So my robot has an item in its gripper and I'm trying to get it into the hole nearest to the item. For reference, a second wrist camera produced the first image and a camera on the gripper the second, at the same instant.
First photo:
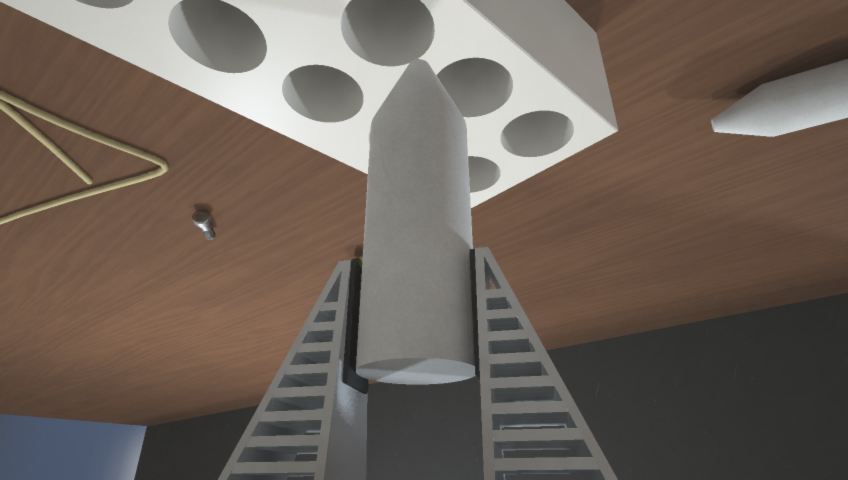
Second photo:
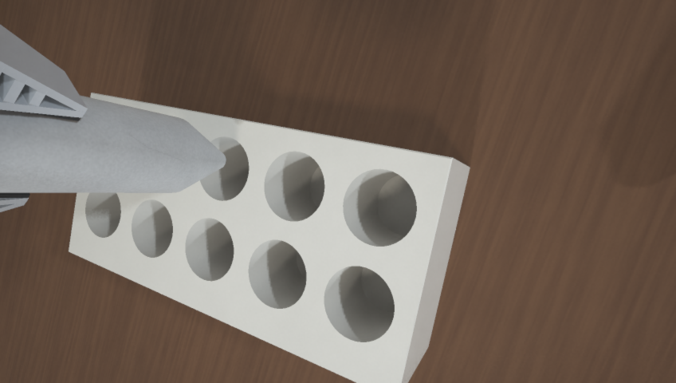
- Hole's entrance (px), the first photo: [388, 30]
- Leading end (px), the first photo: [419, 67]
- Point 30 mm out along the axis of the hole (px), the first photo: [384, 103]
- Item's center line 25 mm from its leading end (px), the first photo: [418, 132]
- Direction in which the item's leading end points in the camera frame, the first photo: [0.00, -0.89, 0.45]
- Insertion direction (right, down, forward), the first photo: [0.00, -0.89, 0.45]
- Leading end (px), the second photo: [219, 160]
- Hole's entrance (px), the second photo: [222, 168]
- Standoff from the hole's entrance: 13.4 mm
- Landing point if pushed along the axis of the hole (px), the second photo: [240, 162]
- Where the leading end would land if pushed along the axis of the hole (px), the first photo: [419, 37]
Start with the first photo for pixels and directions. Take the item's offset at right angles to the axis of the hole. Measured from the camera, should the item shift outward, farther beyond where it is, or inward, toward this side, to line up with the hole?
Inward
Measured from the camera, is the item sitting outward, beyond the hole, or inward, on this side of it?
Outward
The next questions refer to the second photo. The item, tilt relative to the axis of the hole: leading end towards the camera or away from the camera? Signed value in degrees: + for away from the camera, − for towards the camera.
0
